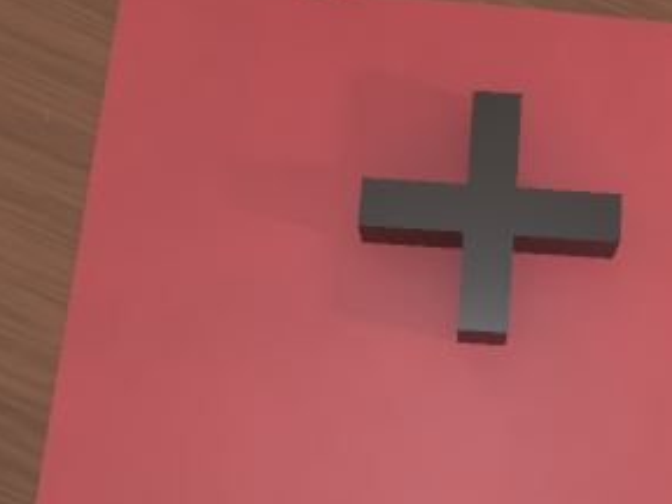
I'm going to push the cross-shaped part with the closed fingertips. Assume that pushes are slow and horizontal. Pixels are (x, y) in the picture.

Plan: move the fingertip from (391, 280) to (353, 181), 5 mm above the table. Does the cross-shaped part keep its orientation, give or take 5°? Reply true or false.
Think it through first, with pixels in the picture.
In the picture, it goes mostly up.
The center of mass is at (489, 218). Projected to the push's height, it's at (488, 224).
The push's line passes left of the center of mass.
Pushing up, left of the center of mass, turns it clockwise.
Answer: false
